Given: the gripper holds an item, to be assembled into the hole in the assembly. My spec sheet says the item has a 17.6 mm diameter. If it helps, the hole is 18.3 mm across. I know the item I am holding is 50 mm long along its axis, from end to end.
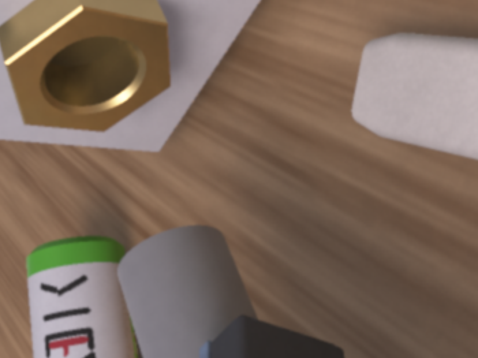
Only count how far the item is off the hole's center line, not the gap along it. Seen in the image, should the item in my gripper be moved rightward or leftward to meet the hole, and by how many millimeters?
Leftward, 1.9 mm
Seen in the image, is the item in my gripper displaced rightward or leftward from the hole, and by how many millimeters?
Rightward, 1.9 mm
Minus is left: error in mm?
1.9 mm
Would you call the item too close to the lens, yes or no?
Yes
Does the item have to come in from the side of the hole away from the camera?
No
